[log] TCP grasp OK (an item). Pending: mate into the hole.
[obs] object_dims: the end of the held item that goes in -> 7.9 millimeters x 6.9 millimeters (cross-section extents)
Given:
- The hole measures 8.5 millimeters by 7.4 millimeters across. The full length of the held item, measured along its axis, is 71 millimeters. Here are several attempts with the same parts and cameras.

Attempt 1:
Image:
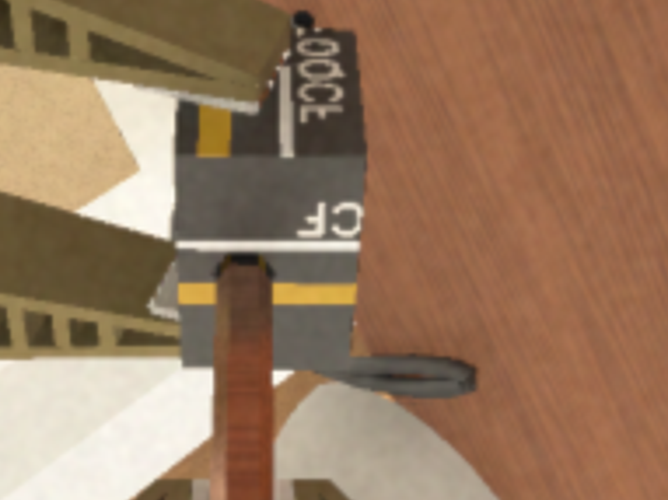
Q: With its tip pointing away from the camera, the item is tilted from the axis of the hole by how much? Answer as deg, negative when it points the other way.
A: 0

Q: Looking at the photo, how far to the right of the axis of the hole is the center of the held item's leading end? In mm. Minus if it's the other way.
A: 0

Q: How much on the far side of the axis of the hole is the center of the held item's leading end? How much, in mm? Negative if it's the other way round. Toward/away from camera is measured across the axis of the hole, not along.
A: 0

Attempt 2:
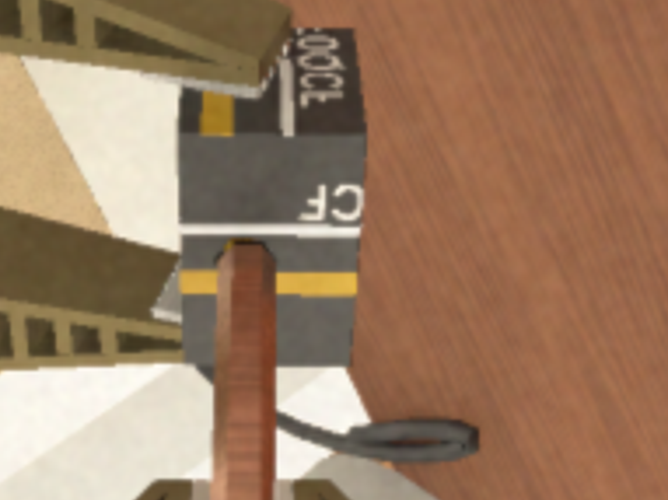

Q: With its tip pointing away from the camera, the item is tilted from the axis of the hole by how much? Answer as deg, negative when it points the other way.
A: -12

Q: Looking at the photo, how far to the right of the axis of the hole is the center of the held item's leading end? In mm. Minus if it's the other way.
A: 0

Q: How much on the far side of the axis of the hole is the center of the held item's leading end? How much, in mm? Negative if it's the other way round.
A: -4

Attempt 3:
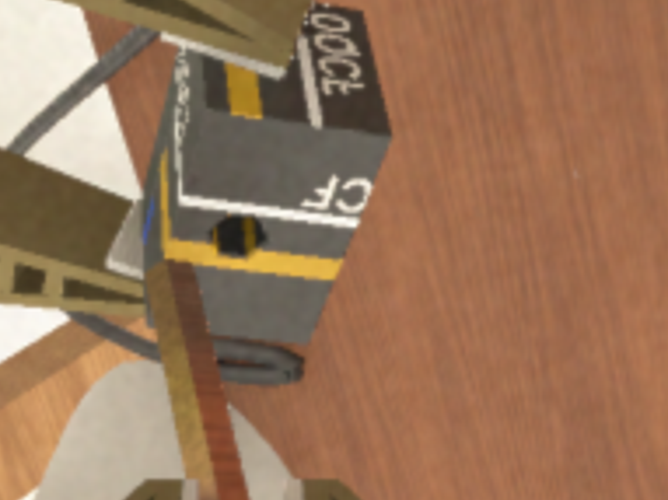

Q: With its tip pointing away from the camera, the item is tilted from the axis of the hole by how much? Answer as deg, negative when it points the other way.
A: -2

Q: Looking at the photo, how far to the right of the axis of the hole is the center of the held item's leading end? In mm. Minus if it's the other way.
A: -10

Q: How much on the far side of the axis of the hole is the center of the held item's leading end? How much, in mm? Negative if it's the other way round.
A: 2

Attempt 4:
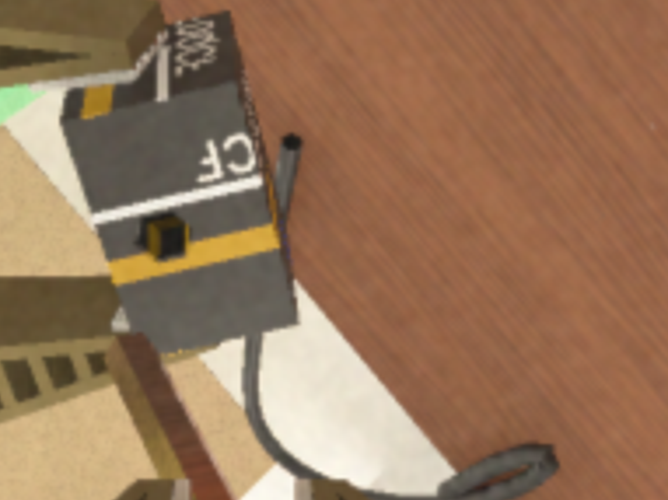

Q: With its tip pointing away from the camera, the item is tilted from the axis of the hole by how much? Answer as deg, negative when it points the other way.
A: 4

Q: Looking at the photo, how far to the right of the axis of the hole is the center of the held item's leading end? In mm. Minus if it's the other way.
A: -4

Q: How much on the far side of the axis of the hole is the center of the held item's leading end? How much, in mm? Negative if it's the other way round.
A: 13

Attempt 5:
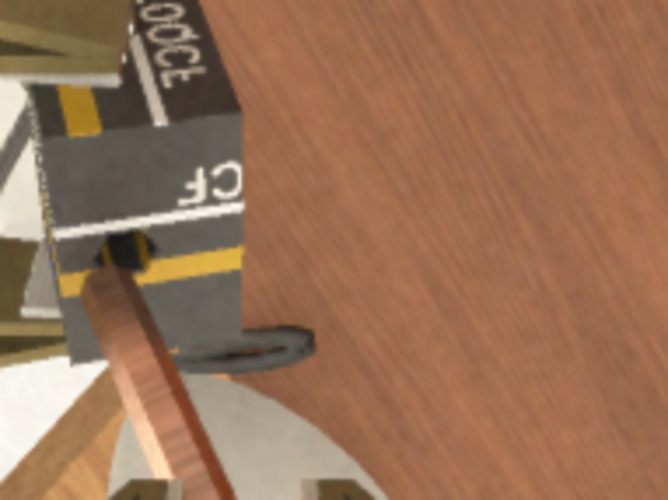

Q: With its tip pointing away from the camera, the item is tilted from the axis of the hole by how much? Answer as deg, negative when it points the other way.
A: -5

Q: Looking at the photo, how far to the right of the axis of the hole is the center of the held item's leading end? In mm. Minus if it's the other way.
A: -4

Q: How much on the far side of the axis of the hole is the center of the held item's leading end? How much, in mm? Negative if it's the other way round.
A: 3
